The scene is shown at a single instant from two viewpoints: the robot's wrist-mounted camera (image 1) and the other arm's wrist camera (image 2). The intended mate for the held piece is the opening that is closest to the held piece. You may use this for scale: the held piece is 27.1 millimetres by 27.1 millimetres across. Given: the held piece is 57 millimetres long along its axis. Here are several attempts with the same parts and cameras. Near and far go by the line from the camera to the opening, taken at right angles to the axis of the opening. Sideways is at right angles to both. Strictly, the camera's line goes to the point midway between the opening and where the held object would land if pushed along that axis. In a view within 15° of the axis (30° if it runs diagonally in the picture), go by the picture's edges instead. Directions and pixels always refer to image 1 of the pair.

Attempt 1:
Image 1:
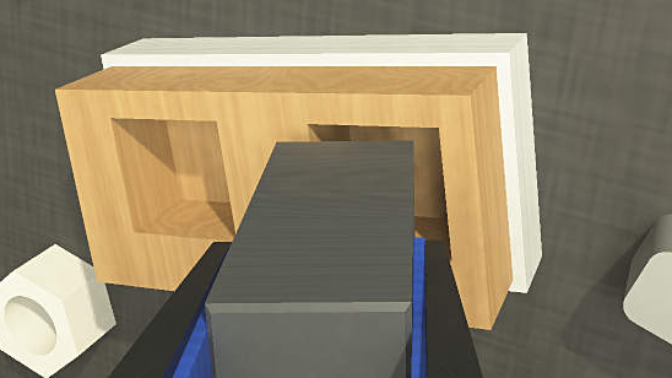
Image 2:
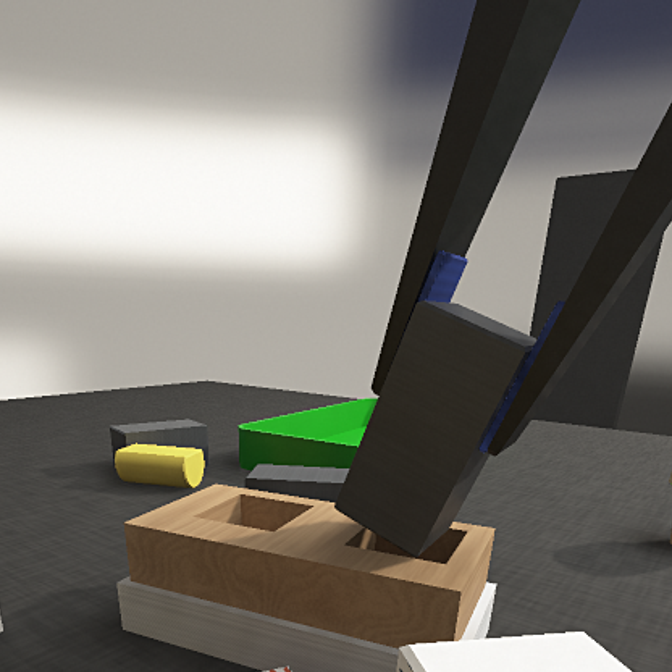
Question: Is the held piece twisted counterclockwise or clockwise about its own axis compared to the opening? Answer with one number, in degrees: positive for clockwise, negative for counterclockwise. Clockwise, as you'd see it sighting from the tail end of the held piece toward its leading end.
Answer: 5
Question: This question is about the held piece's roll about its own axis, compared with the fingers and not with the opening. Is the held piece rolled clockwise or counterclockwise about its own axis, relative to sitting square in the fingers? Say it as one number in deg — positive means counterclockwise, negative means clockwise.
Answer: 0
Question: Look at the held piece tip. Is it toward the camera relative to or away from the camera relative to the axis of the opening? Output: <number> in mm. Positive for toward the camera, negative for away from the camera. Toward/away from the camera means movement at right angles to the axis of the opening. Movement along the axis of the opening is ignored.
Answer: -3.8
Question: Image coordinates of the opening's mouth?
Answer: (378, 192)
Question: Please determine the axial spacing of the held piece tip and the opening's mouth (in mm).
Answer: 4.5

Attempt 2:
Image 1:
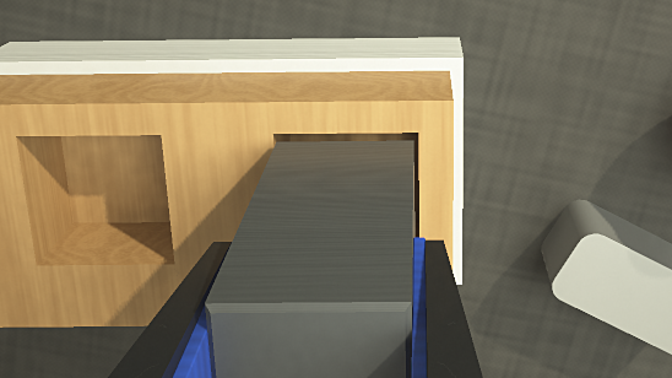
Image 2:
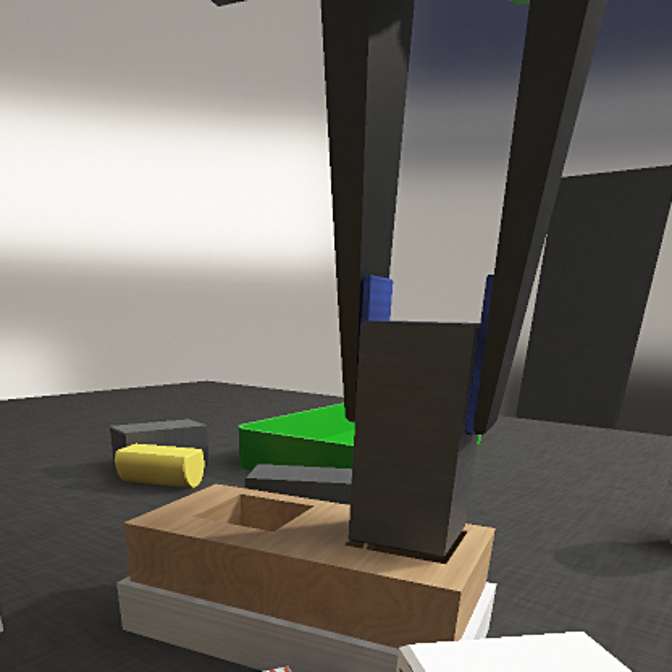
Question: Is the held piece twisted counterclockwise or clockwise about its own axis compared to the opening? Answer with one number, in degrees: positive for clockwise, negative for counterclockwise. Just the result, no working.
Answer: 0
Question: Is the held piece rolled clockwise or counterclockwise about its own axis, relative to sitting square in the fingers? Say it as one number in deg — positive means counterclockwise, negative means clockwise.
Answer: 0
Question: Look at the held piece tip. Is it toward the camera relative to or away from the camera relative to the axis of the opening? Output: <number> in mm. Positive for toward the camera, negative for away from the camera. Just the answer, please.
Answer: 0.0
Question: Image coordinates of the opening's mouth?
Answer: (348, 199)
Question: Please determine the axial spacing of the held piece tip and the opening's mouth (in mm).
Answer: 0.9

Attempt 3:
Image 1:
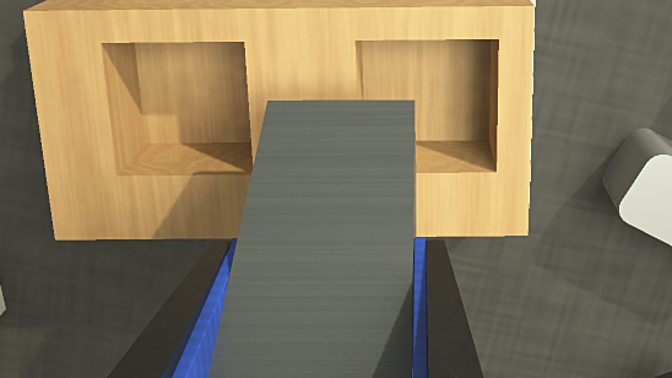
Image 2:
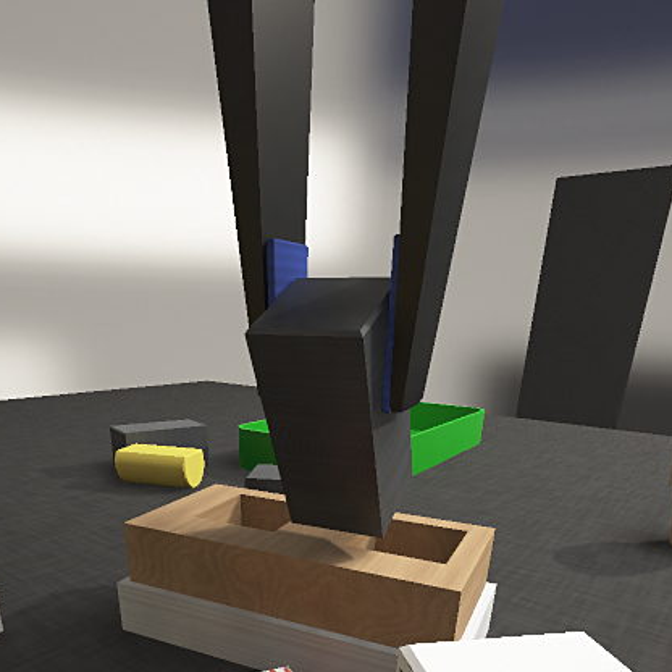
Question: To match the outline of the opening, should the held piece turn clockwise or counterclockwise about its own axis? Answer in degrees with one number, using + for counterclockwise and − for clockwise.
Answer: 0
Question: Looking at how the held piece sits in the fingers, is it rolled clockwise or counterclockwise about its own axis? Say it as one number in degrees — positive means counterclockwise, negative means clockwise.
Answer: 0
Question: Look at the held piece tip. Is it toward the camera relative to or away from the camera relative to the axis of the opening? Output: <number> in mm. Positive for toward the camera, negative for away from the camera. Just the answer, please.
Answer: -6.4
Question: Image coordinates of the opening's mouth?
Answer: (427, 107)
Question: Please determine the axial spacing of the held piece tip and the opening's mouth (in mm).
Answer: 9.9
